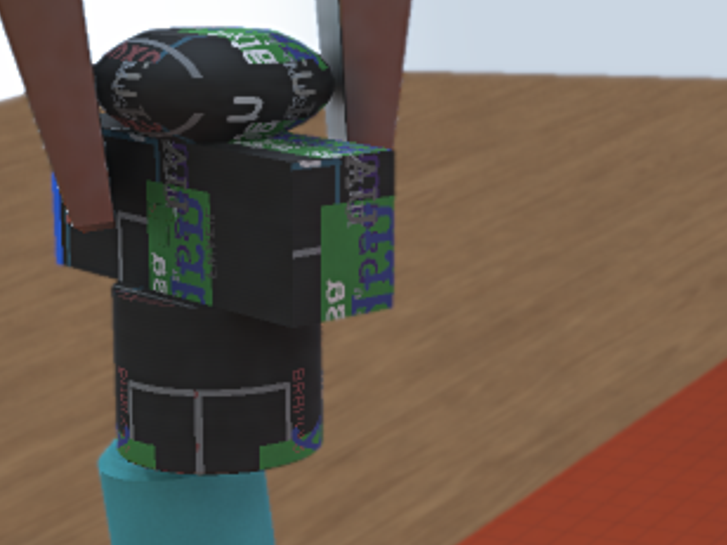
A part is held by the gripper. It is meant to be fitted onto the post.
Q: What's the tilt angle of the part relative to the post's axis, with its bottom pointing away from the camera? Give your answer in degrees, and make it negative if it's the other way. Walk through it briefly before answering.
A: If it were straight, the part would be seen about 70° from end-on
It's seen about 73° from end-on
Its back end leans 73 - 70 = 3° farther from the camera, so its bottom points closer to the camera
Answer: -3

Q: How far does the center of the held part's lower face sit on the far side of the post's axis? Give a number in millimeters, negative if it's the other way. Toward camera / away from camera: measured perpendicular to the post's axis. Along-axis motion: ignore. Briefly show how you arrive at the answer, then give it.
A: Bottom at (221, 444), post at (178, 438)
Gap along the axis ≈ 2.4 mm
Pushed straight on, it lands at (223, 458)
Its miss has a component of 27.2 px closer to the camera
Scale that way ≈ 2.19 px/mm
Offset = 27.2 / 2.19 = 12.4 mm
Answer: -12.4

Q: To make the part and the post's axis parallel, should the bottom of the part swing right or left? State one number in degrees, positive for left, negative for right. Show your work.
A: Bottom at (221, 444)
50 mm back along its center line: (213, 112)
If it were straight, that would be at (173, 116)
The difference has a component of 40.9 px right
At about 7.11 px/mm, that's 40.9 / 7.11 = 5.8 mm
Its back end leans asin(5.8 / 50) = 7° that way, so its bottom points left
Answer: -7
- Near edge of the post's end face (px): (180, 461)
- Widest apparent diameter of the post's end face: 138 px
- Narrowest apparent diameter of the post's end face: 44 px
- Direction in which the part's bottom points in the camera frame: [-0.02, 0.97, 0.22]
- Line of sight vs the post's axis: 71°
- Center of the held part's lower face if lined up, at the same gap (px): (175, 424)
